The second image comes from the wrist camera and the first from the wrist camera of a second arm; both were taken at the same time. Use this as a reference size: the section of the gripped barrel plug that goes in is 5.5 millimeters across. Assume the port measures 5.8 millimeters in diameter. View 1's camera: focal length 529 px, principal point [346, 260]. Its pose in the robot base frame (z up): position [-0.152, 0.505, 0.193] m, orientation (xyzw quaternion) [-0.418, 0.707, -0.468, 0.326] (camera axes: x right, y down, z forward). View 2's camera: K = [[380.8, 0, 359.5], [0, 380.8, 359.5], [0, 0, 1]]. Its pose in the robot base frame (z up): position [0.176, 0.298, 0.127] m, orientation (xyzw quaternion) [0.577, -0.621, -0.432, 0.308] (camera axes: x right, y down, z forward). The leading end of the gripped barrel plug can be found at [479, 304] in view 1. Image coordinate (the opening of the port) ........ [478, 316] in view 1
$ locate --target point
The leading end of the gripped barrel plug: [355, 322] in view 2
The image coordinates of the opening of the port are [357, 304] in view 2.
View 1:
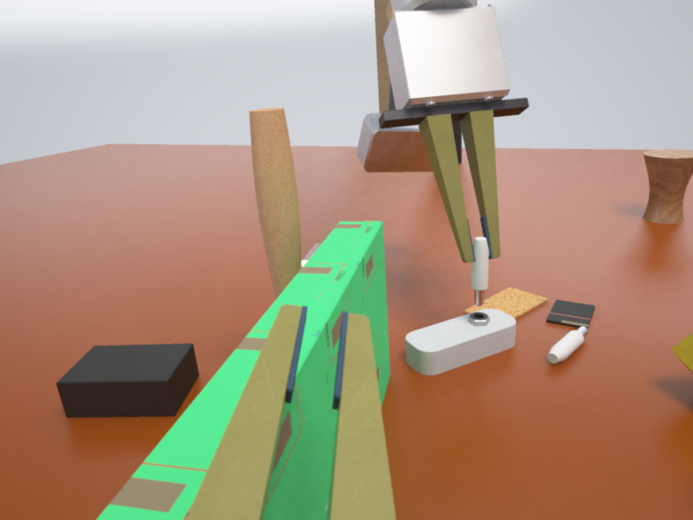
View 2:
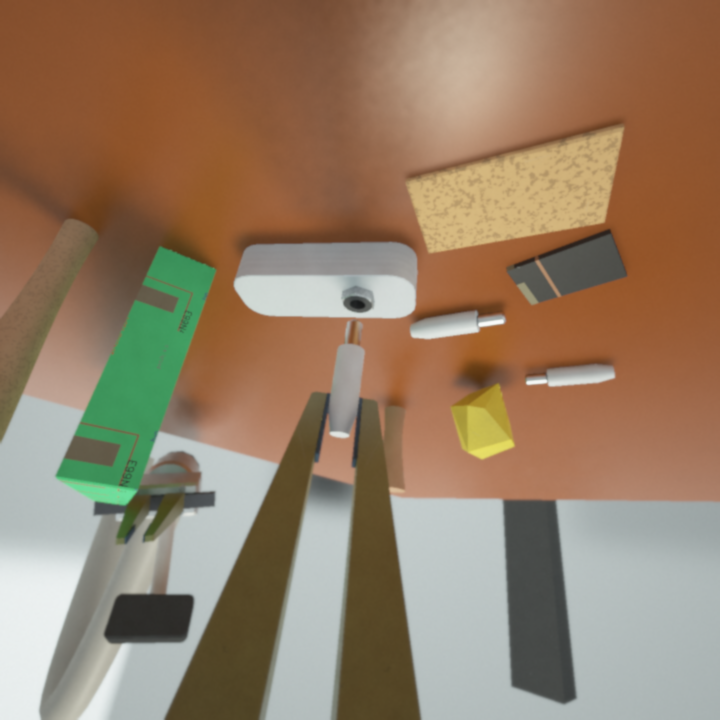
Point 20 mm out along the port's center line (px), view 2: [350, 354]
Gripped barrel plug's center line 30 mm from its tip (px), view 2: [343, 403]
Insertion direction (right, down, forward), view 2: [0.12, -0.89, 0.44]
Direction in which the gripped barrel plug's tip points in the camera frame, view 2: [0.11, -0.89, 0.44]
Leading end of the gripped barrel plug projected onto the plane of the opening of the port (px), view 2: [357, 304]
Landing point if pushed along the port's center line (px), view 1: [478, 316]
